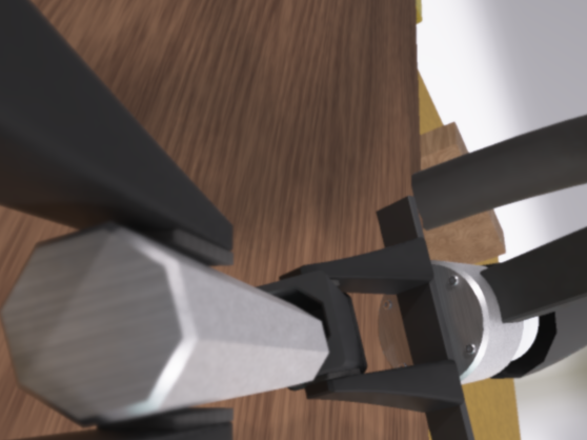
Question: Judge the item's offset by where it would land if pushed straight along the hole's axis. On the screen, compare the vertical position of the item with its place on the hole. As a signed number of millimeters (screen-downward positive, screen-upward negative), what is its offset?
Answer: +7.3 mm
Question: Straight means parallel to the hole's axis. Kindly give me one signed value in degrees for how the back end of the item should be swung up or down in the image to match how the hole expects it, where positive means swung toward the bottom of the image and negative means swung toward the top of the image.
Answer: -3°
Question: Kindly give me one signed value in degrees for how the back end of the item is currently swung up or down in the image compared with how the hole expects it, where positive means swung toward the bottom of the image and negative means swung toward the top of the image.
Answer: +3°
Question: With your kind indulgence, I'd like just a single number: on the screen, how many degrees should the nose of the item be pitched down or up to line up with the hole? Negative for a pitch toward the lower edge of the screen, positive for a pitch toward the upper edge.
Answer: -3°
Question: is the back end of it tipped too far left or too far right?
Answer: right
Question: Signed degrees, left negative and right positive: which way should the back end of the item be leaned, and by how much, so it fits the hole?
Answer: -2°
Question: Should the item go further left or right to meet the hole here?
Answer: left
